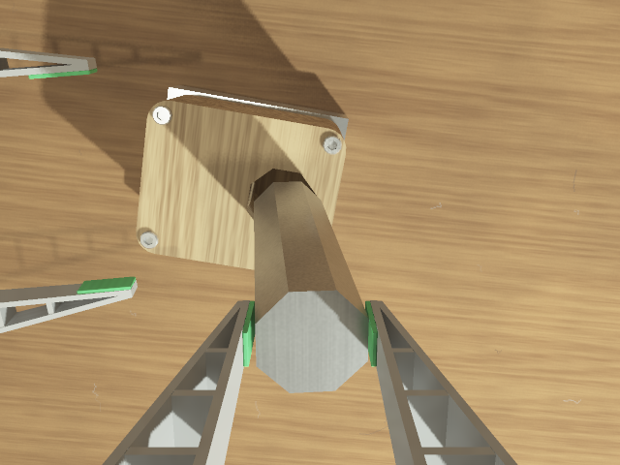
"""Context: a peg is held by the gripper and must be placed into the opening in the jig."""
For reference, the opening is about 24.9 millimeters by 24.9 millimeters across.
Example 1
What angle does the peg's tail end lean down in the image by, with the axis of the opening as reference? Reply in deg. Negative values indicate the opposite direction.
2.5
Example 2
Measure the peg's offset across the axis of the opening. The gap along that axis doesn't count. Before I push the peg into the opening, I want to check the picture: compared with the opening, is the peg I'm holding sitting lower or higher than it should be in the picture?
lower
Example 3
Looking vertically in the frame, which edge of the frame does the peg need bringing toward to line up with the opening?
The top edge
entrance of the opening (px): [281, 203]
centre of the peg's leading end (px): [287, 214]
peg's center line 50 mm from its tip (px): [297, 265]
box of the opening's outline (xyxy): [247, 169, 315, 236]
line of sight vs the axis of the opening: 13.6°
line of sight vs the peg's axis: 17.1°
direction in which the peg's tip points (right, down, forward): [-0.09, -0.32, 0.94]
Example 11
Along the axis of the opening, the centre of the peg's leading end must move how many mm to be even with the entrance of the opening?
Unclear when looking along the axis: probably 0 to 19 mm. A look from the side would help.
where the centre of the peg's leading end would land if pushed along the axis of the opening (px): [288, 208]
